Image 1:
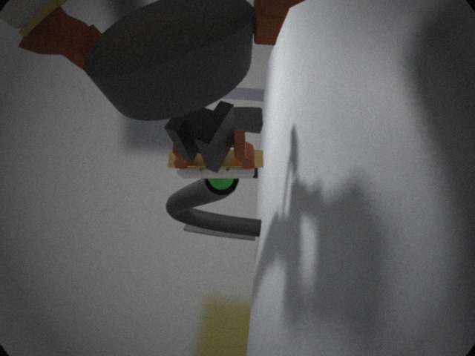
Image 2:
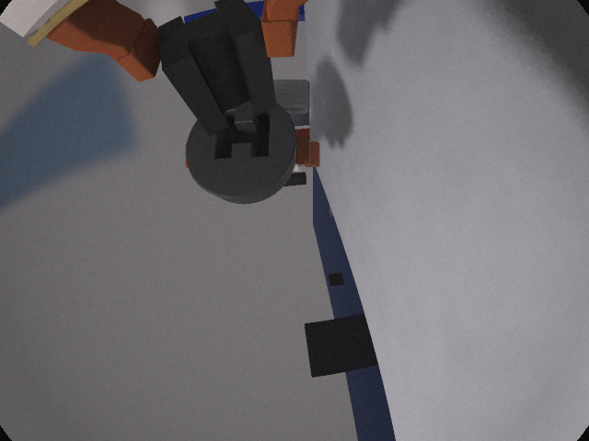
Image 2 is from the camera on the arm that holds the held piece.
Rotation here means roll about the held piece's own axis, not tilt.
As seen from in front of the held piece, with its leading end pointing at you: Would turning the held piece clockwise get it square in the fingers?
no
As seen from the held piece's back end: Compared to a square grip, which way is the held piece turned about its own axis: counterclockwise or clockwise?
counterclockwise
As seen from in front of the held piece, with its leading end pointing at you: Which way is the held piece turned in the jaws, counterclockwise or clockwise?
clockwise
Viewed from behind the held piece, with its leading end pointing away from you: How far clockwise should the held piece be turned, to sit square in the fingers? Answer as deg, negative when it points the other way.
24
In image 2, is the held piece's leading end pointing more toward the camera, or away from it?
away
